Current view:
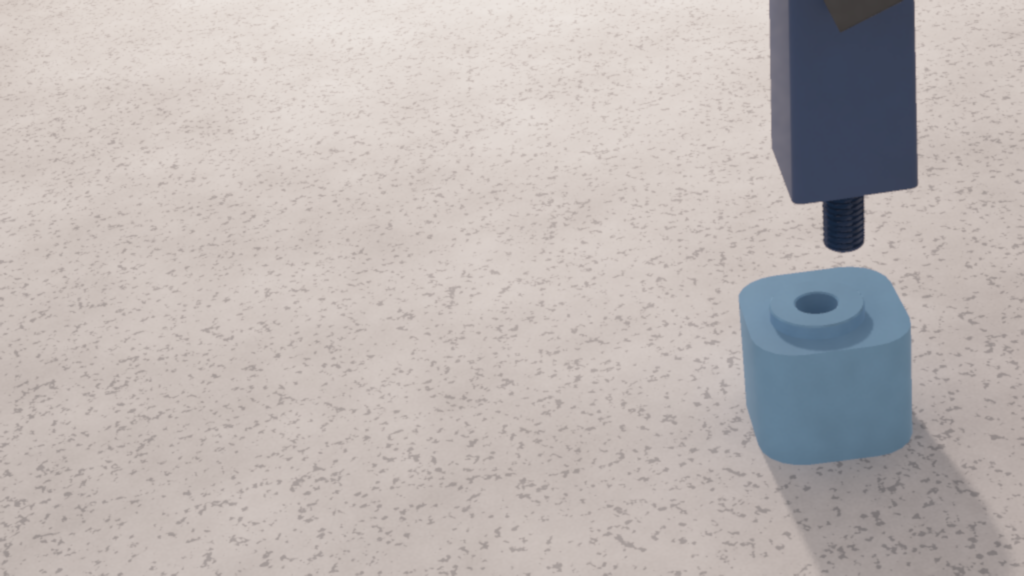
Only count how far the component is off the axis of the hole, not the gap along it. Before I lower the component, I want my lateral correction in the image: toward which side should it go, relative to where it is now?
The left.
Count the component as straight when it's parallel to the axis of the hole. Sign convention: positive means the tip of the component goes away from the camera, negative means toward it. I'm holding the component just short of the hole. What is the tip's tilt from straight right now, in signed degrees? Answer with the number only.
7
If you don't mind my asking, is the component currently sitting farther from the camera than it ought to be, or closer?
closer
